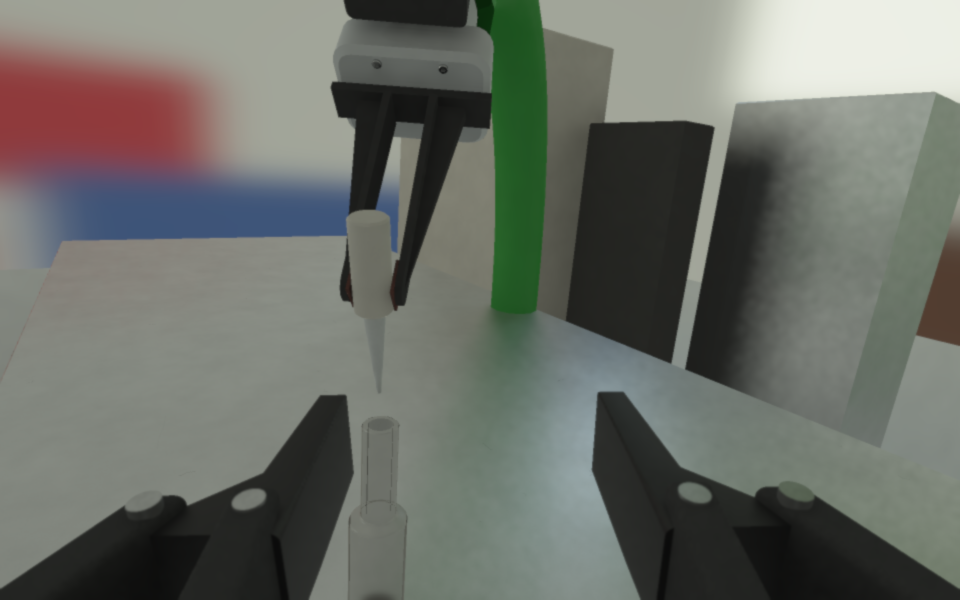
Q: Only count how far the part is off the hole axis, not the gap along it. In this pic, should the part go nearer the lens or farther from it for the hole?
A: Nearer

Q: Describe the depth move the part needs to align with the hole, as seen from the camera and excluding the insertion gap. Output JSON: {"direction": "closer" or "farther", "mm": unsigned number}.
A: {"direction": "closer", "mm": 15}

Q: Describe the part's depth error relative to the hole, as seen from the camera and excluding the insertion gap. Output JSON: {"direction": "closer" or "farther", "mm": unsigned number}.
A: {"direction": "farther", "mm": 15}

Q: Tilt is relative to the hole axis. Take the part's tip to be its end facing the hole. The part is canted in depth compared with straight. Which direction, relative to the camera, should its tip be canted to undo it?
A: Toward the camera

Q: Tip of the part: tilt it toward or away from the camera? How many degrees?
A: Toward, 14°

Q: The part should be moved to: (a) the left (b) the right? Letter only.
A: b

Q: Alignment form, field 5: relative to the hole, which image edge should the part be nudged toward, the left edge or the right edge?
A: Right edge

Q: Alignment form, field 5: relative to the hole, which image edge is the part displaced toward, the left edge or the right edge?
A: Left edge

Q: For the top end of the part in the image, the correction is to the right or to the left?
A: right
